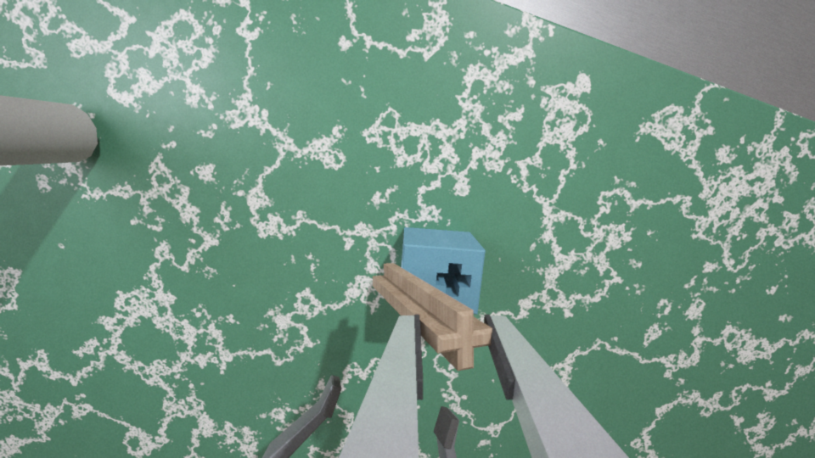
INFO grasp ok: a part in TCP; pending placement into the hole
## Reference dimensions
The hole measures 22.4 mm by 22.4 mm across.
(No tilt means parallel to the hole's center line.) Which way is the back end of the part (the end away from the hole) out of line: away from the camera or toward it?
Toward it
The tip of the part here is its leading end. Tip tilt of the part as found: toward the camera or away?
As found, the tip is tilted 5° away from the camera.
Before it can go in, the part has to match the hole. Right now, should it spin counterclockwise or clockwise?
clockwise
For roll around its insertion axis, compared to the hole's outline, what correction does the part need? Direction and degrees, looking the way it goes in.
Clockwise 5°
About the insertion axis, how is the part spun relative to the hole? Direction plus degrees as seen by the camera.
CCW 5°
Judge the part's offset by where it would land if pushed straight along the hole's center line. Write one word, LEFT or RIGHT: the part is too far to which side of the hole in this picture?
LEFT
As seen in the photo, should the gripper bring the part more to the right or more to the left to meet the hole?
It should bring it more to the right.
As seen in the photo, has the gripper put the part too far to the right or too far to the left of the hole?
It has put it too far to the left.
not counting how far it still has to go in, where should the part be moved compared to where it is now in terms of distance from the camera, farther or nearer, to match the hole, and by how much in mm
farther, 11 mm
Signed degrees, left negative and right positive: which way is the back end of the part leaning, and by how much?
+18°
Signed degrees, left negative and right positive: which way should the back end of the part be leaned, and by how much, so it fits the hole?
-18°
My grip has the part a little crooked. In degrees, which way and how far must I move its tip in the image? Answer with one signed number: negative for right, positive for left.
-18°
